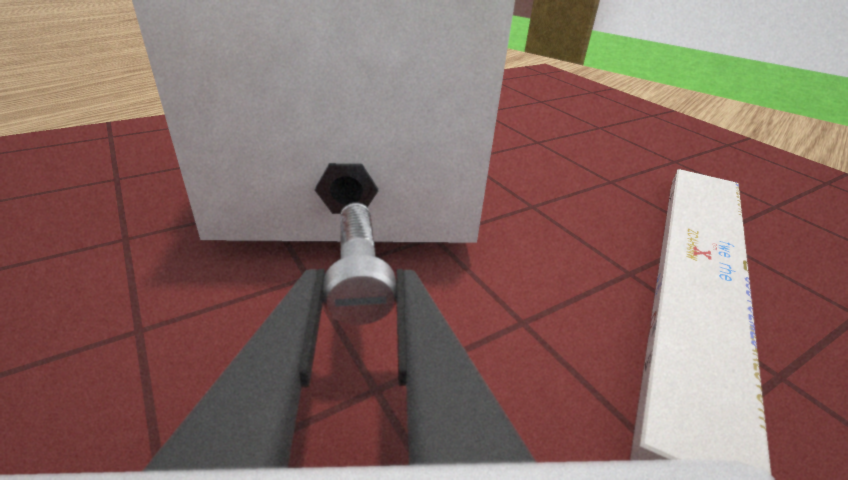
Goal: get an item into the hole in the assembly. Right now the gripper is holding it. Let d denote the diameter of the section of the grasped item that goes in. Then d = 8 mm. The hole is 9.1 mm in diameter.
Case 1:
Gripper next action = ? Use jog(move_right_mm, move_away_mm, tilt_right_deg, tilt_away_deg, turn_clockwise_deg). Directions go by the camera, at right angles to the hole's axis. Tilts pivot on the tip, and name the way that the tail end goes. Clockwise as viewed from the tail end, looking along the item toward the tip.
jog(-3.2, -0.6, -5, 1, 0)
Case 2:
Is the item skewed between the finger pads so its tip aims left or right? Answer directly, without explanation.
Left
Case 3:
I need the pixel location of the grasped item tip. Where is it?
(355, 215)
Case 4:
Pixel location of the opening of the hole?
(346, 190)
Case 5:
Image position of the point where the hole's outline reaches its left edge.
(330, 188)
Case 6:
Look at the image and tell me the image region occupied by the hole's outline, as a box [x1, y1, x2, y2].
[330, 176, 362, 204]
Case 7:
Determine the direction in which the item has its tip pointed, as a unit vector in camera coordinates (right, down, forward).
[-0.13, -0.59, 0.80]
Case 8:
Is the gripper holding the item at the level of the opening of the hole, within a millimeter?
No
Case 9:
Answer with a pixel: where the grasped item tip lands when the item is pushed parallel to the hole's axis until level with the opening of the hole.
(357, 194)
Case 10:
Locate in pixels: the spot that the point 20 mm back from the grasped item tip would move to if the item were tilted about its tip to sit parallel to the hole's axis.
(350, 264)
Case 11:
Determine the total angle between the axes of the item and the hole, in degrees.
5
